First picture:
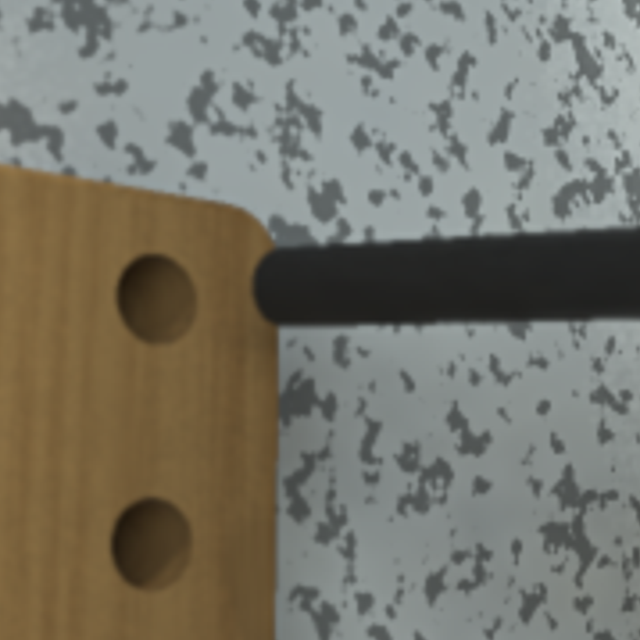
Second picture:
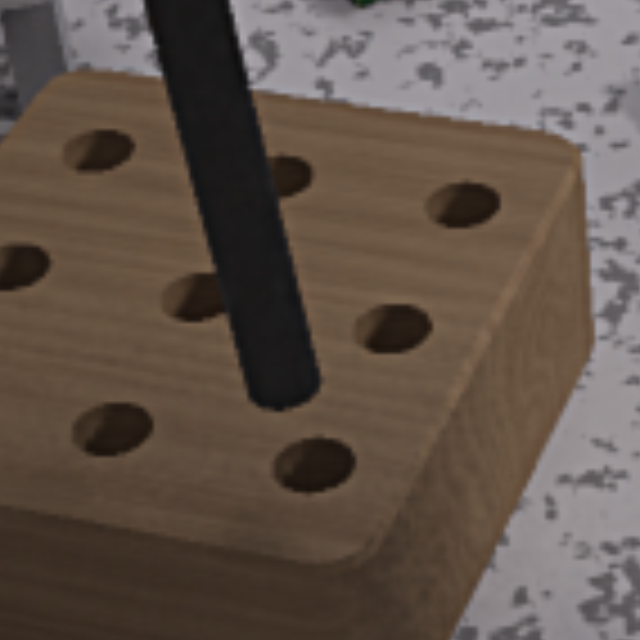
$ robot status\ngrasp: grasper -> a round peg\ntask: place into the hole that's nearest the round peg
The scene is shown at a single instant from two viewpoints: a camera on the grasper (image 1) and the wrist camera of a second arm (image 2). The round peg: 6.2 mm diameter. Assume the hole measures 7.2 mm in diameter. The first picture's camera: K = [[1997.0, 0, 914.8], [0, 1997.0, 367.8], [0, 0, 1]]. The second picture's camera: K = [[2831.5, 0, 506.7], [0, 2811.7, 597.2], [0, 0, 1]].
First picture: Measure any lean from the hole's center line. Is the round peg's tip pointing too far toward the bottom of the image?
No
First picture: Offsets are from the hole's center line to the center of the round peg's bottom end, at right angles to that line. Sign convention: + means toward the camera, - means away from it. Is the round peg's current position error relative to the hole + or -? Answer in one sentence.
The error is -.
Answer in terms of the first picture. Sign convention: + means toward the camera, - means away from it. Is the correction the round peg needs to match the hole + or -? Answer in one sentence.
The correction is +.
